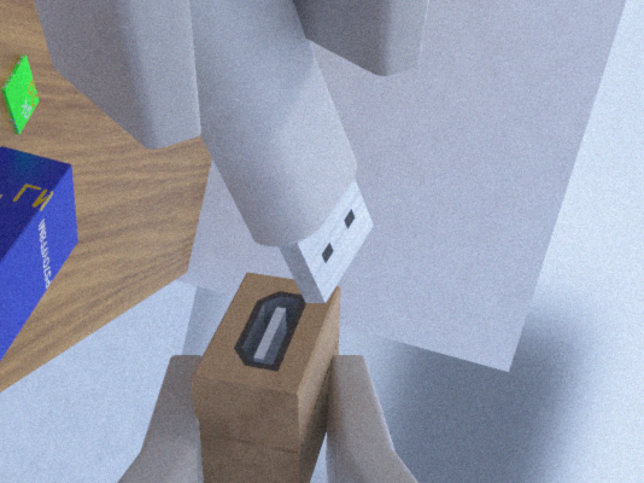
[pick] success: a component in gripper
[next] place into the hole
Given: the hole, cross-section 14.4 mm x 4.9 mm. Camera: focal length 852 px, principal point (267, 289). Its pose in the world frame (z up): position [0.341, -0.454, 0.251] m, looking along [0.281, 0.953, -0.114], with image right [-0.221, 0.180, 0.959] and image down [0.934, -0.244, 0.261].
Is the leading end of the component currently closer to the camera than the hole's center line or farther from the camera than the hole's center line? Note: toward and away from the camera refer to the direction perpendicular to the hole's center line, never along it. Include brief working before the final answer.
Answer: Tip at (334, 264), hole at (270, 327)
Gap along the axis ≈ 16.6 mm
Pushed straight in, it lands at (332, 368)
Its miss has a component of 41.0 px closer to the camera
Scale that way ≈ 4.94 px/mm
Offset = 41.0 / 4.94 = 8.3 mm
Answer: closer
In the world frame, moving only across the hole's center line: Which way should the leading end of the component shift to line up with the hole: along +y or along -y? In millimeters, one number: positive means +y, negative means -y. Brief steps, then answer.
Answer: Move right ≈ -8.3 mm, along [-0.24, 0.15, 0.96]
Move farther from the camera ≈ 8.3 mm, along [-0.35, 0.91, -0.22]
y: -8.3 × 0.15 + 8.3 × 0.91 = 6.3 mm
Answer: 6.3
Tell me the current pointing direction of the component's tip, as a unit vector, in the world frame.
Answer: [0.76, 0.40, 0.50]
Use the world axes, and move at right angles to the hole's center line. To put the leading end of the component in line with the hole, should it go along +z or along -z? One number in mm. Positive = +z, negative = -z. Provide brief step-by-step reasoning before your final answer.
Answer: Move right ≈ -8.3 mm, along [-0.24, 0.15, 0.96]
Move farther from the camera ≈ 8.3 mm, along [-0.35, 0.91, -0.22]
z: -8.3 × 0.96 + 8.3 × -0.22 = -9.8 mm
Answer: -9.8
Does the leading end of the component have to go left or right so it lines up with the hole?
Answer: left
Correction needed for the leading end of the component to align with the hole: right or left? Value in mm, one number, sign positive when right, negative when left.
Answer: -8.3
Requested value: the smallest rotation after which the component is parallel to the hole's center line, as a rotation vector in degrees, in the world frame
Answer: [-8, 19, -4]
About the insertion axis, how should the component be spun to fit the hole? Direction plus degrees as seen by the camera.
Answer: CCW 13°
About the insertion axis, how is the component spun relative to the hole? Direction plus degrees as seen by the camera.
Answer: CW 13°
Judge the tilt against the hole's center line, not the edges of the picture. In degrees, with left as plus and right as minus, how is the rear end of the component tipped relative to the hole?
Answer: +21°
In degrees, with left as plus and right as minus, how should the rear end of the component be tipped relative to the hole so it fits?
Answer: -21°
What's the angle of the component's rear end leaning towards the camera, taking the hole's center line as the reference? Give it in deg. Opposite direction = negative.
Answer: -1
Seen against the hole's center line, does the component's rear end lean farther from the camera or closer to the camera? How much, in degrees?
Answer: 1° farther
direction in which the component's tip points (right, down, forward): [0.39, 0.75, 0.54]
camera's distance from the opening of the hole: 11.8 cm
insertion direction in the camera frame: [0.03, 0.79, 0.61]
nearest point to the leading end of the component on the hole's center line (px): (266, 226)
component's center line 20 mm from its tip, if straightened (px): (338, 107)
